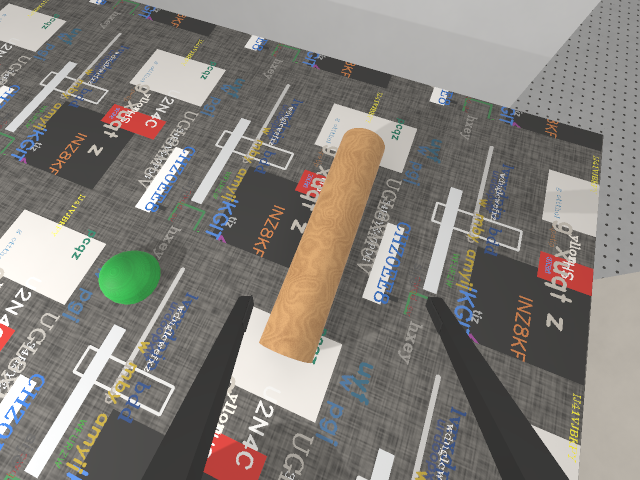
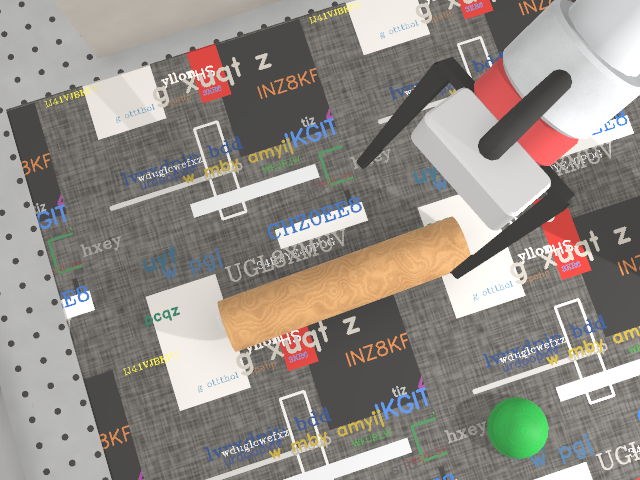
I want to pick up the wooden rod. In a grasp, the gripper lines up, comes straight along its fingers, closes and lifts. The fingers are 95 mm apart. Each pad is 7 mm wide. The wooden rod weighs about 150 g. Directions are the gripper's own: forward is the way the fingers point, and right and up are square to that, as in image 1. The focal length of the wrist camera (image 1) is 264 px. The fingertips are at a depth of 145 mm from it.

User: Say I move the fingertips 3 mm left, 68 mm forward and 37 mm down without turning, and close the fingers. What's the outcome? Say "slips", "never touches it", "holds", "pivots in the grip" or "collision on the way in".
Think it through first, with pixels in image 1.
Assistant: Open fingertips: (274, 273) and (387, 274)
Their height above the table: 7 mm
Way in: clear.
The fingers overlap it by 57 mm from their tips.
Width at the pads: 46 mm
Once gripped, the pads press on it about 10° from head-on.
Weight: about 150 g
Center of mass: (329, 234)
The pads can hold that.
Answer: holds

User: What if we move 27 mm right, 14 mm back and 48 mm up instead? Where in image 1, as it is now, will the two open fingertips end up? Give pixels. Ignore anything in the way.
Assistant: (297, 238) and (530, 240)

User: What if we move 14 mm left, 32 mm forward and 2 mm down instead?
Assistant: (243, 266) and (388, 267)

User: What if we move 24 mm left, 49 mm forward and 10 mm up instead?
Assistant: (233, 238) and (371, 239)

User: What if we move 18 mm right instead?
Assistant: (285, 299) and (459, 301)

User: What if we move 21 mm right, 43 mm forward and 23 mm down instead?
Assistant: (299, 281) and (429, 282)

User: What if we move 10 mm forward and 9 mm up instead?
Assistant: (255, 275) and (424, 276)

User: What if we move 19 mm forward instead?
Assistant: (260, 278) and (416, 279)

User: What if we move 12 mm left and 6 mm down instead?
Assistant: (234, 307) and (403, 309)
